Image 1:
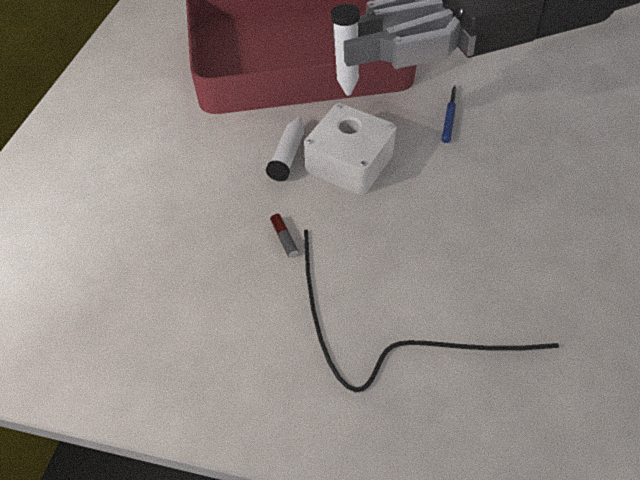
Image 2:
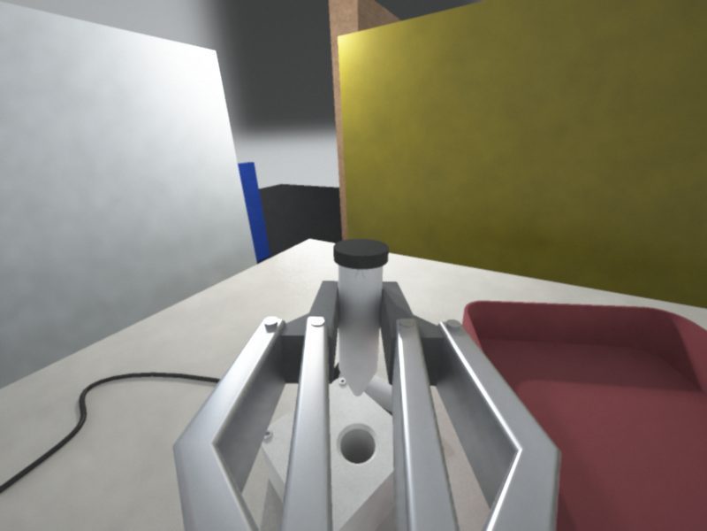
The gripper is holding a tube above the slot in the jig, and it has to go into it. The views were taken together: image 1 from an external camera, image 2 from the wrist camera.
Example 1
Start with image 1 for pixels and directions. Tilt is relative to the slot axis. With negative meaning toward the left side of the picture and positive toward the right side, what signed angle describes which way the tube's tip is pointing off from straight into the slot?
+4°
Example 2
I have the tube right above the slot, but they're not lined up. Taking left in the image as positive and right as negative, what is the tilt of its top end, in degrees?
4°
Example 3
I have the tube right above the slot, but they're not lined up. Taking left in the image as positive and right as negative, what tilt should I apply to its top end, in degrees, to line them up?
-4°
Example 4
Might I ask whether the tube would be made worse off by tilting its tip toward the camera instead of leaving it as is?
Yes
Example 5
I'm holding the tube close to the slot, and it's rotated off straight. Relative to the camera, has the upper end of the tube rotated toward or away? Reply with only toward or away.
away
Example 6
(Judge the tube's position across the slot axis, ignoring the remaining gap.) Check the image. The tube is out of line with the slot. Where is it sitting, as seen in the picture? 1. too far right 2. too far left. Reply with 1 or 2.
2
